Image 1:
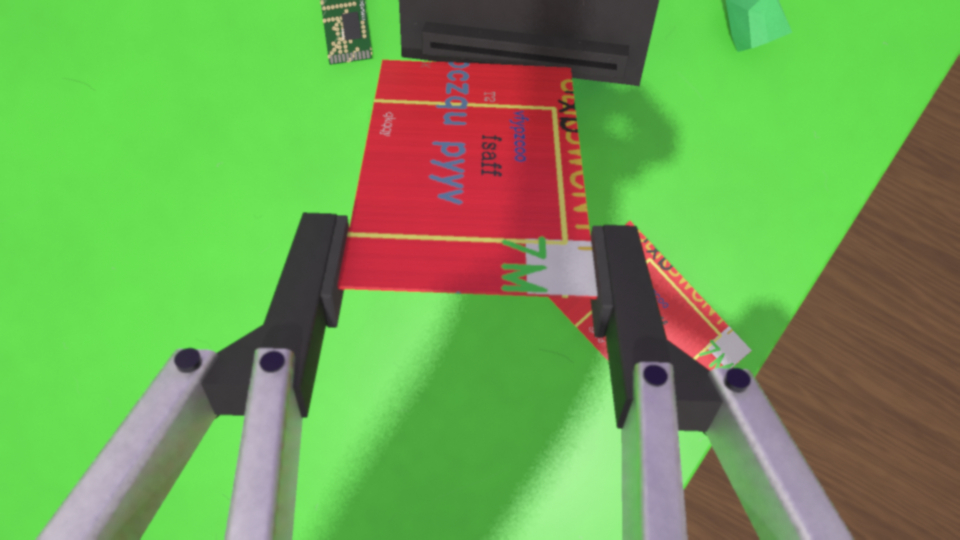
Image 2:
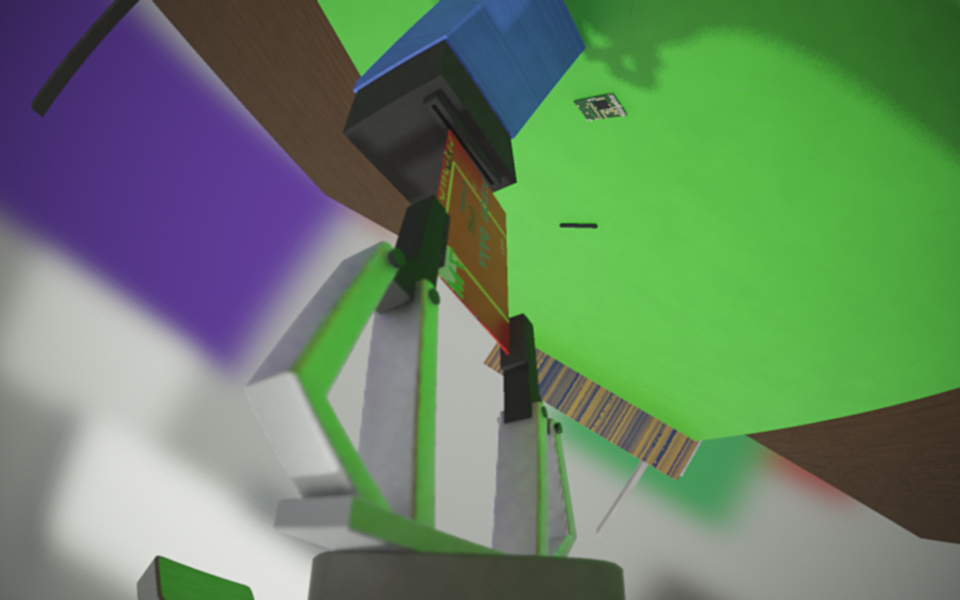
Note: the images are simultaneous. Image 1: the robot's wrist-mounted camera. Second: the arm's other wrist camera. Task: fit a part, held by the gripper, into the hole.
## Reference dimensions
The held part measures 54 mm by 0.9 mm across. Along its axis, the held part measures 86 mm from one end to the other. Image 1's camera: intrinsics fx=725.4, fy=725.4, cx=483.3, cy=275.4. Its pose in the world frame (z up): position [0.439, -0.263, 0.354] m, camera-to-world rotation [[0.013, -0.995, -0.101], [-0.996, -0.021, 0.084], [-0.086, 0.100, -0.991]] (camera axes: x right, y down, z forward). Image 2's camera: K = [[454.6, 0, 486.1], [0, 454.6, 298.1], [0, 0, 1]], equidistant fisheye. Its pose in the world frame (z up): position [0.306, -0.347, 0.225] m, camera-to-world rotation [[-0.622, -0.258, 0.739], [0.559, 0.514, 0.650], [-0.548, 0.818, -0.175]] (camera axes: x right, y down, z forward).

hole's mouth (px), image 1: (523, 55)
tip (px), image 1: (476, 64)
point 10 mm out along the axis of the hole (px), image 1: (518, 74)
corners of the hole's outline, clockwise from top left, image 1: (431, 41), (616, 63), (615, 70), (431, 48)
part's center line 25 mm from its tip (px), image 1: (474, 117)
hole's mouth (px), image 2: (465, 147)
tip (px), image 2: (479, 173)
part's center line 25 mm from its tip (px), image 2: (477, 204)
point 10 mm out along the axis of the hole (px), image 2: (465, 160)
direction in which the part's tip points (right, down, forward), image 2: [0.01, -0.75, 0.67]
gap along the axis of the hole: 7.2 mm
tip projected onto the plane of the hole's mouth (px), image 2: (478, 164)
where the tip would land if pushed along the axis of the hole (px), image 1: (480, 51)
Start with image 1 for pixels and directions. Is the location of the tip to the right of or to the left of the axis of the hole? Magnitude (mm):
12.3 mm left
